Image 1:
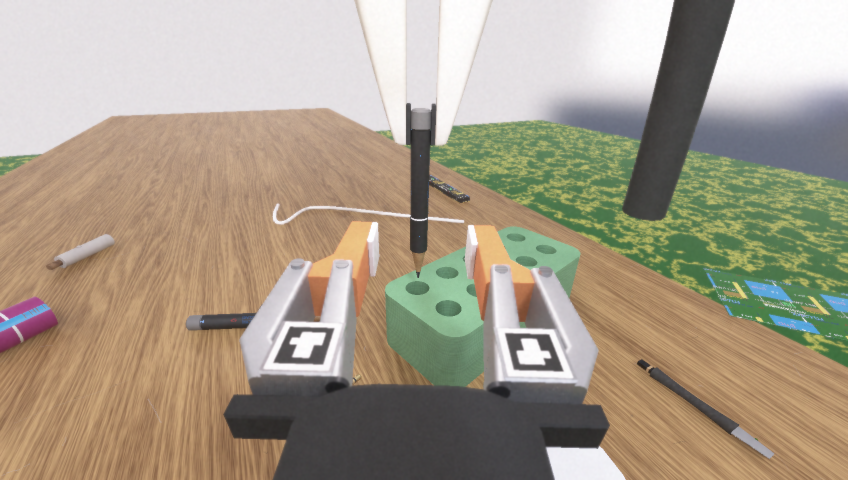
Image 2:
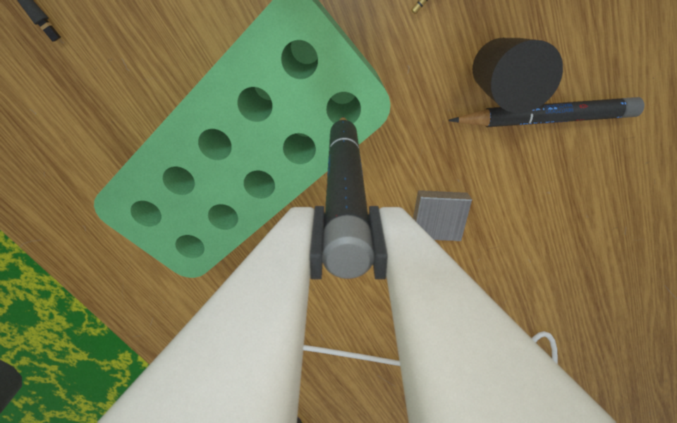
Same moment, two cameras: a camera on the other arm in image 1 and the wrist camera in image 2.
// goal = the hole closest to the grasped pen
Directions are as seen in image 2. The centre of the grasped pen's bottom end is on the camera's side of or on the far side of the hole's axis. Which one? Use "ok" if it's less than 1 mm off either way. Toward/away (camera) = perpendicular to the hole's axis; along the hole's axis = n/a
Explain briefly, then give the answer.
Image 2: leading end at [342, 117], hole at [343, 109]
Image 1: leading end at [418, 277], hole at [417, 287]
Let g be the gap along the axis, d the offset away from image 2's camera, and s the offset to the right in image 2
s ≈ -0.5 mm
In image 2 it looks 3.7 mm out along the axis: 0.26 g + 0.97 d + 0.01 s = 3.7
In image 1 it looks 6.7 mm out along the axis: 0.82 g + 0.57 d - 0.04 s = 6.7
Solving: g = 6.7 mm, d = 2.0 mm
Final answer: far side
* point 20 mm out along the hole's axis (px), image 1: [417, 262]
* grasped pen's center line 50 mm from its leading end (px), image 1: [419, 208]
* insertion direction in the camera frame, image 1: [-0.02, 0.89, 0.46]
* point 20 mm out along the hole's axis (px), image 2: [344, 122]
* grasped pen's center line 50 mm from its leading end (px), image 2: [344, 159]
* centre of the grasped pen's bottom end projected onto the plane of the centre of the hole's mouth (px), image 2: [342, 113]
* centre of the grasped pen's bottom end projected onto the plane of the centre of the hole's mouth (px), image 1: [418, 286]
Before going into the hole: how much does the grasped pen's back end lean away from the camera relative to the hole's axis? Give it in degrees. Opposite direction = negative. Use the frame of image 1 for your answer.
0
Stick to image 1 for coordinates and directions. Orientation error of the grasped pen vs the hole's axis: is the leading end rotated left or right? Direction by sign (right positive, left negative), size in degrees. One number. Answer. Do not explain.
0
